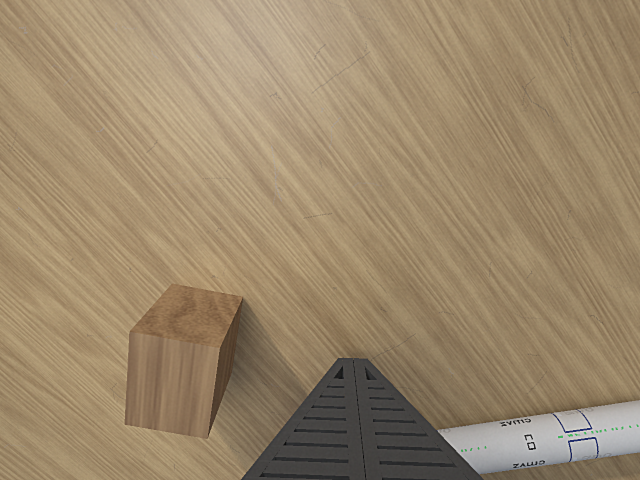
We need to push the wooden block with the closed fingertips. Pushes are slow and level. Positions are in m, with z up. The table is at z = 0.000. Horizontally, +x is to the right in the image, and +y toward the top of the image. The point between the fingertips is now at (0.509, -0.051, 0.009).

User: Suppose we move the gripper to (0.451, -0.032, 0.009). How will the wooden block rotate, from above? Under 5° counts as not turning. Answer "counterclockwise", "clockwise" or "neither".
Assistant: counterclockwise
